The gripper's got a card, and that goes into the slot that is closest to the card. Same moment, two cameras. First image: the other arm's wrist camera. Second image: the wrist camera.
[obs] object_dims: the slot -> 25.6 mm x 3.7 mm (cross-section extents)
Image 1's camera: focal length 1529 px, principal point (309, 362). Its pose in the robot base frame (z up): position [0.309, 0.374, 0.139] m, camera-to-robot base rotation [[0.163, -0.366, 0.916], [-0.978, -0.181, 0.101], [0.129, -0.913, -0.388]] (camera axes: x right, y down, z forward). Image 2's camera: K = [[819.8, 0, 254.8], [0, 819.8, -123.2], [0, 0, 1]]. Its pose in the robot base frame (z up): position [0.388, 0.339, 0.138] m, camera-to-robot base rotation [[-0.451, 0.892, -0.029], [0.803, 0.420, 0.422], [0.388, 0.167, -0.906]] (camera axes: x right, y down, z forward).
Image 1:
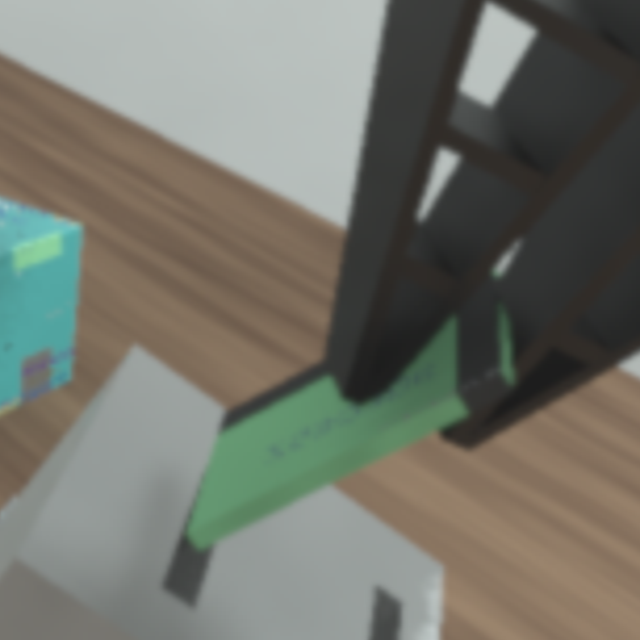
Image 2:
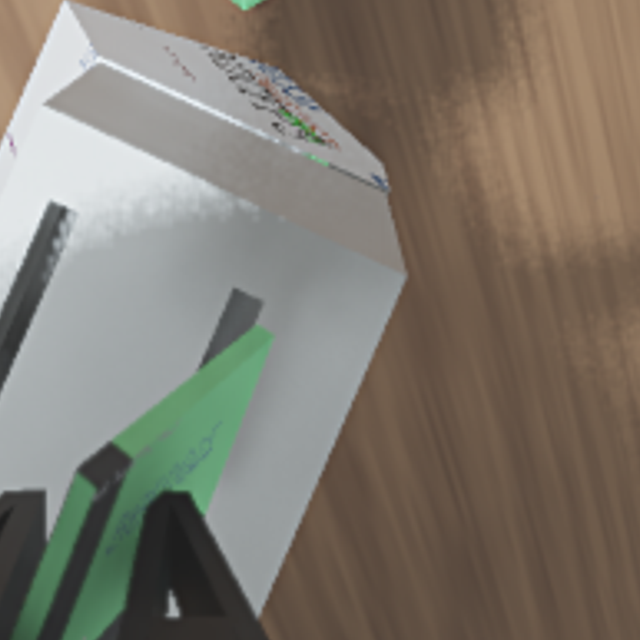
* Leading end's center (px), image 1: (211, 477)
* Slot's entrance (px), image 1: (201, 531)
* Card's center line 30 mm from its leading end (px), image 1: (484, 334)
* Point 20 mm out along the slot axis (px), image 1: (322, 386)
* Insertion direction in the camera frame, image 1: [-0.60, 0.72, 0.36]
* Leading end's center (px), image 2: (223, 440)
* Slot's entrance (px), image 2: (202, 401)
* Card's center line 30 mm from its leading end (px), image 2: (38, 629)
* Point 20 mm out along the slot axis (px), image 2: (171, 543)
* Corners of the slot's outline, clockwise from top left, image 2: (233, 286), (264, 301), (171, 516), (140, 501)
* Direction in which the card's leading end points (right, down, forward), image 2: [0.39, 0.18, 0.90]
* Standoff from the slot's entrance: 6 mm
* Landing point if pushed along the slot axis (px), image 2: (229, 404)
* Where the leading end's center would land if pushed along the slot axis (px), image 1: (176, 519)
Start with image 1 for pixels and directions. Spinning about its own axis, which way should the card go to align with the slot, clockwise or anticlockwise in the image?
It should go clockwise.
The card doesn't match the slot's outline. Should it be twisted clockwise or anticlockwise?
clockwise
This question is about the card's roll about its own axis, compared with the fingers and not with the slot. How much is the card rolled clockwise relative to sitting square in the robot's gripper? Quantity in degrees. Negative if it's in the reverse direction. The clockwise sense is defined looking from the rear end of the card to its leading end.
24
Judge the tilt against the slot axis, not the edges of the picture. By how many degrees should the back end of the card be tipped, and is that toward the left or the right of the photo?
21°, toward the left.
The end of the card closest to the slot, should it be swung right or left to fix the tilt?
It should be swung right.
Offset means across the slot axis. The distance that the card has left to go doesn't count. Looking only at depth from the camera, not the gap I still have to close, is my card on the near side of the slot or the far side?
It's on the near side.
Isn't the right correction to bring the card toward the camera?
No
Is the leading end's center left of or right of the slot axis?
Left
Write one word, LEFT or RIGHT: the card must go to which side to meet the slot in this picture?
RIGHT
